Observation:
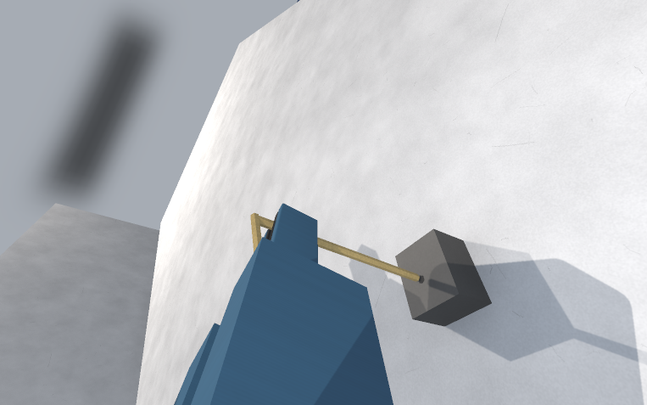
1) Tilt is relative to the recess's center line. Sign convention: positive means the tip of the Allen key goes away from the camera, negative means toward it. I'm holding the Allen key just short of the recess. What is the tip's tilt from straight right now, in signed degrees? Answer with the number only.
-2

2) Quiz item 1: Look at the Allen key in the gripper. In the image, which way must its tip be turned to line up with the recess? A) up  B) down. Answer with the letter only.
A

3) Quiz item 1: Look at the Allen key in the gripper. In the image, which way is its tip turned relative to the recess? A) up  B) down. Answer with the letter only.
B
